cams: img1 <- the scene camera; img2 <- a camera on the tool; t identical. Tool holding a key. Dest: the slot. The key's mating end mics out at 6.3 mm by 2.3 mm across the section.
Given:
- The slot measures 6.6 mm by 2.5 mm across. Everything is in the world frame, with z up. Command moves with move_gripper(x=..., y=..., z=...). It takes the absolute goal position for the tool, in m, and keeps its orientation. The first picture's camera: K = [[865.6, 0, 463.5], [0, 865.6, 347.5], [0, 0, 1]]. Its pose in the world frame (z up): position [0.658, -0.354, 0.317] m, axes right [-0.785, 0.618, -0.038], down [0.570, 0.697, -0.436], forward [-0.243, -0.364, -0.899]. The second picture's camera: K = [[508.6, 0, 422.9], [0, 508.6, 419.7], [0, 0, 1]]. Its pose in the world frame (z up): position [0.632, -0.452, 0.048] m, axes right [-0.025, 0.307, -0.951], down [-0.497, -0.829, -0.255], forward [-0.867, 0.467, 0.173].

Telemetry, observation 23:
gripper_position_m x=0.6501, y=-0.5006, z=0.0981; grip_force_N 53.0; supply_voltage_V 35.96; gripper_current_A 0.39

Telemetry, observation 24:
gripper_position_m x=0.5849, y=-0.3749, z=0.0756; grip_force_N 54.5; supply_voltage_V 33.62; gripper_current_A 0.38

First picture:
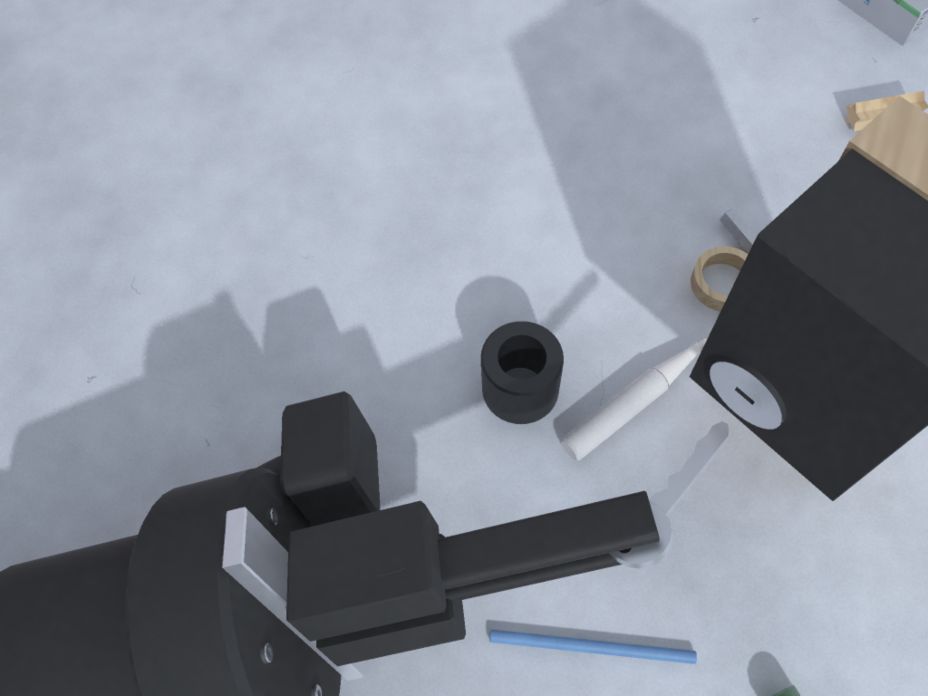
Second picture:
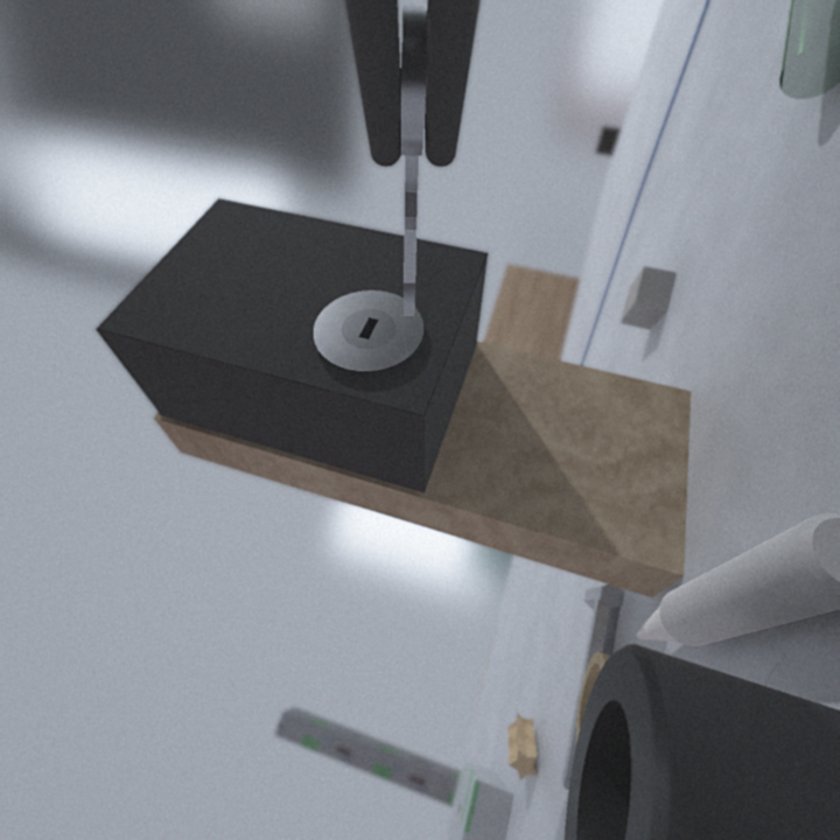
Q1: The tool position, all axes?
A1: x=0.5849, y=-0.3749, z=0.0756
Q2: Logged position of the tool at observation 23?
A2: x=0.6501, y=-0.5006, z=0.0981
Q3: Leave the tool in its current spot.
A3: move_gripper(x=0.5849, y=-0.3749, z=0.0756)
